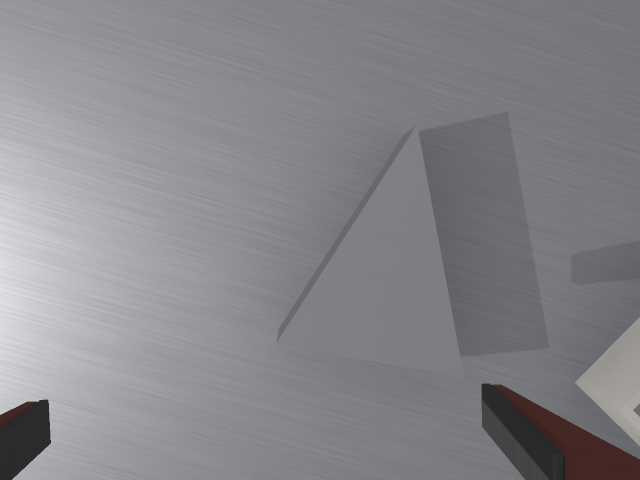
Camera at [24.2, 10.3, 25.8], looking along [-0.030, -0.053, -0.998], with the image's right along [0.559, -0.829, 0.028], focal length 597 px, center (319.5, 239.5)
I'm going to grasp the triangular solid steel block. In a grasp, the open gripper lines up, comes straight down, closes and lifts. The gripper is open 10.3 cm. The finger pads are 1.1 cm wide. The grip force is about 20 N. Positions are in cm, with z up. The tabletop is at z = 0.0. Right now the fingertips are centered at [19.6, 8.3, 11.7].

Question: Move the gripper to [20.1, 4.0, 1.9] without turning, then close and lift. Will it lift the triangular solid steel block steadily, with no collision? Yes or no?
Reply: No
